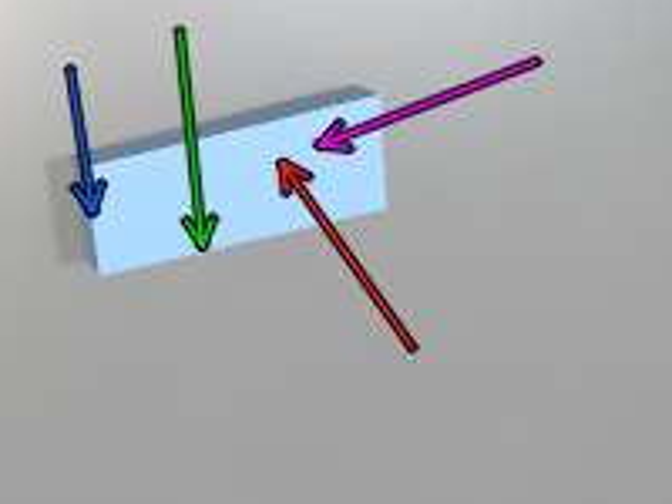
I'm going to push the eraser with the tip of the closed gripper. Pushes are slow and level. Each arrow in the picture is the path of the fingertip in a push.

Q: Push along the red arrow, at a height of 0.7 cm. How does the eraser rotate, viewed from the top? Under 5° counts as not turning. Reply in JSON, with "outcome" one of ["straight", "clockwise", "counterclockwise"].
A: {"outcome": "counterclockwise"}
